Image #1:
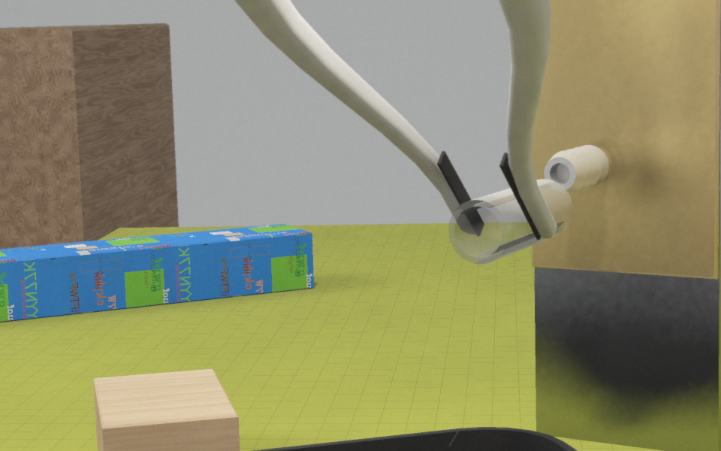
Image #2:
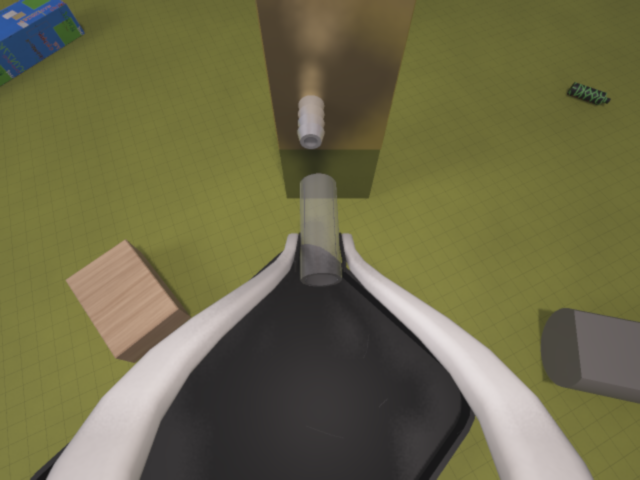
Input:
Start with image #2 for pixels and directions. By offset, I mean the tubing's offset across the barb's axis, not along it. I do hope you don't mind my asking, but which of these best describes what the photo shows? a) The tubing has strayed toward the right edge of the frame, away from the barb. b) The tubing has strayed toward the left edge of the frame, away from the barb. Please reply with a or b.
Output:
a
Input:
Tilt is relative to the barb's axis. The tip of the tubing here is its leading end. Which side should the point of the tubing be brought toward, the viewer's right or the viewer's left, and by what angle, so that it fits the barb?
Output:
The viewer's right, 2°
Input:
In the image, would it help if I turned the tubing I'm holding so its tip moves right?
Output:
Yes
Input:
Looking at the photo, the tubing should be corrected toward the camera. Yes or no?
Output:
Yes
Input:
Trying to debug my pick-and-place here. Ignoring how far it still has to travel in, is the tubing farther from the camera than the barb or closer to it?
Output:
Farther
